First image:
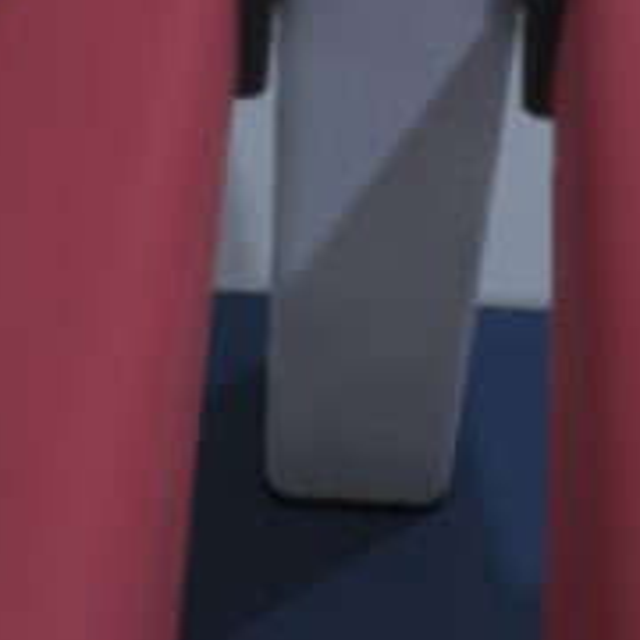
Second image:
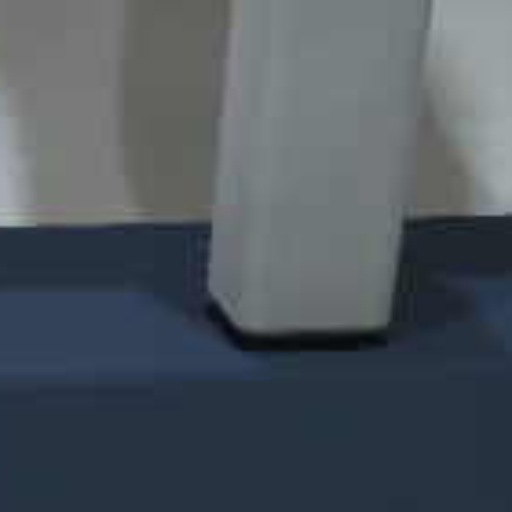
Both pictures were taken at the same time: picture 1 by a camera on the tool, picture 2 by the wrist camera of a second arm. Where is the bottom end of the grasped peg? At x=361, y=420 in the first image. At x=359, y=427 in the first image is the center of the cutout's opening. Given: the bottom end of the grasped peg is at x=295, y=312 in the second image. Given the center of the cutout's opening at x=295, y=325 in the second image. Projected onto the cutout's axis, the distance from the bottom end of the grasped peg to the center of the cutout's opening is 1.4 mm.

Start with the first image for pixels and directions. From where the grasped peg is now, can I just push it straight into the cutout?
Yes. It's lined up and straight, so push it straight in.
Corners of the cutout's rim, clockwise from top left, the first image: x=274, y=339, x=454, y=350, x=448, y=518, x=259, y=507
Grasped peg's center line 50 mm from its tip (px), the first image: x=389, y=97
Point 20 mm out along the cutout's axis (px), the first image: x=368, y=316
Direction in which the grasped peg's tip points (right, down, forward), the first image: [-0.08, 0.65, 0.75]
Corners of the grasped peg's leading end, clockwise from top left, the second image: x=211, y=292, x=342, y=288, x=382, y=332, x=245, y=337
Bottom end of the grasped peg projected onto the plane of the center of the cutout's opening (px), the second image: x=293, y=325
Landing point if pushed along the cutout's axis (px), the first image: x=361, y=428
